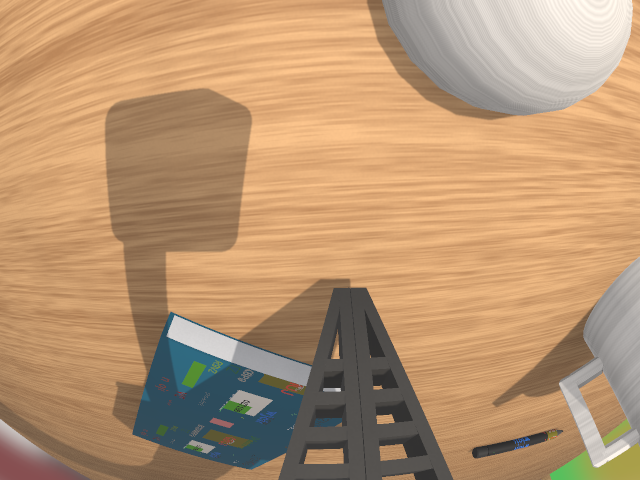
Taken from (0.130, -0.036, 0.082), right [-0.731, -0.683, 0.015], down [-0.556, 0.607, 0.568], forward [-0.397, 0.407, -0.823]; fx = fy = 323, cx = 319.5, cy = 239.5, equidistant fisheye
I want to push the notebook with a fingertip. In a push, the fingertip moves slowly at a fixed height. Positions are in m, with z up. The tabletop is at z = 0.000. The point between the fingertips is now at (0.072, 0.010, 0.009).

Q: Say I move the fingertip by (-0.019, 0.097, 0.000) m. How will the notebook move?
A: It slides along with almost no turn.

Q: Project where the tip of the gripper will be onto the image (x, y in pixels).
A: (237, 408)

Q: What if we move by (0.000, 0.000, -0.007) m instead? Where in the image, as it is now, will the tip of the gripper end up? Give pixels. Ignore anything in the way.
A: (347, 283)

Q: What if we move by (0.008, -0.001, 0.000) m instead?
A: (332, 283)
